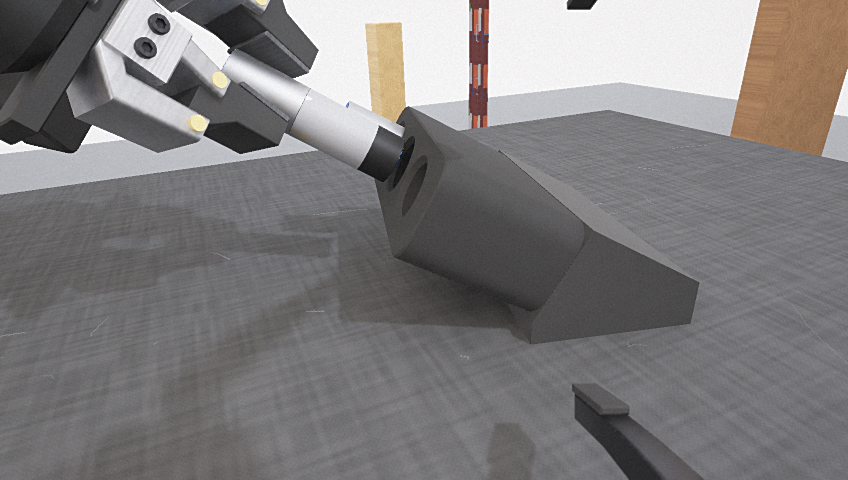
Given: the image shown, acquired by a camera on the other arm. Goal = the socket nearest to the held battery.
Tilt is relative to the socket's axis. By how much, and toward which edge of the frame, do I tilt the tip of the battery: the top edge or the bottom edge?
2° toward the top edge

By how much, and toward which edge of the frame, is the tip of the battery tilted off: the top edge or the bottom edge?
2° toward the bottom edge

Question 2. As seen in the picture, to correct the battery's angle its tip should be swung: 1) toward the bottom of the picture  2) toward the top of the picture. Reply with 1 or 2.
2

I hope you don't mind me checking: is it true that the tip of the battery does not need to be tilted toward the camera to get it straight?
Yes

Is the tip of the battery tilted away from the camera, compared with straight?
No

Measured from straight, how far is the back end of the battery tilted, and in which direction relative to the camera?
2°, away from the camera
